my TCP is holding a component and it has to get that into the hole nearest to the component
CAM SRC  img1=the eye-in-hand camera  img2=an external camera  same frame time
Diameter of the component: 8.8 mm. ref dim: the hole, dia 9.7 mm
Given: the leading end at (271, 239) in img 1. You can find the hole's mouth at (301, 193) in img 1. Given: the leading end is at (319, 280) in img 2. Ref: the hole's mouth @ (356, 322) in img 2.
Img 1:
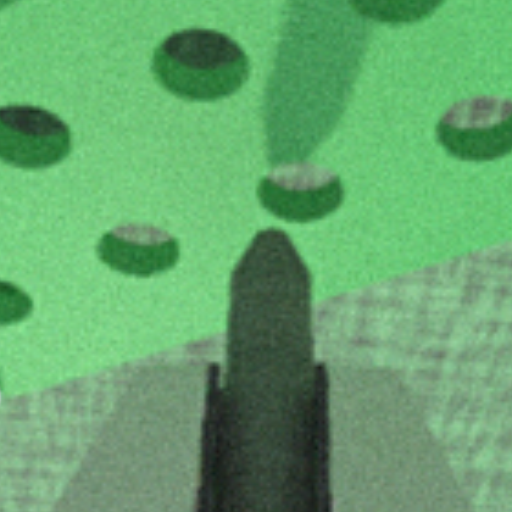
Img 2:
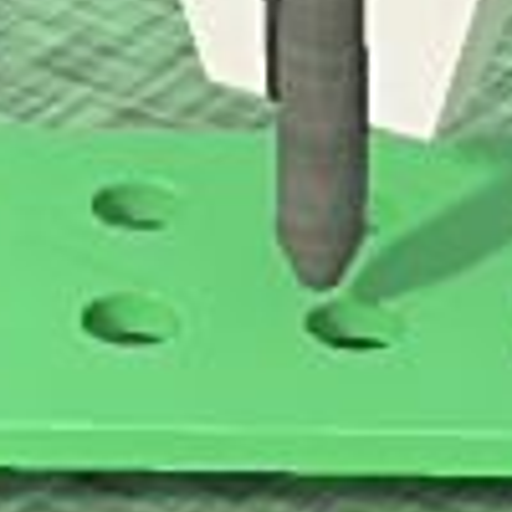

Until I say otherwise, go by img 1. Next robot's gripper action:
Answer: Shift the component 3.3 mm right and 2.0 mm to the near side. Then guide it straight in.
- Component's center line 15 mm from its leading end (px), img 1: (269, 361)
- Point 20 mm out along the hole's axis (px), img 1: (302, 351)
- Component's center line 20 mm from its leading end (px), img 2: (324, 100)
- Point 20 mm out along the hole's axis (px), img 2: (362, 145)
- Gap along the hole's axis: 4.9 mm
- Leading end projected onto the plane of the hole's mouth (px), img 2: (317, 322)
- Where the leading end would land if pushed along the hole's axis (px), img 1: (272, 205)

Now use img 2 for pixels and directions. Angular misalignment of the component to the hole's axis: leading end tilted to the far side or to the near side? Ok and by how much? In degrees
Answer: 0°
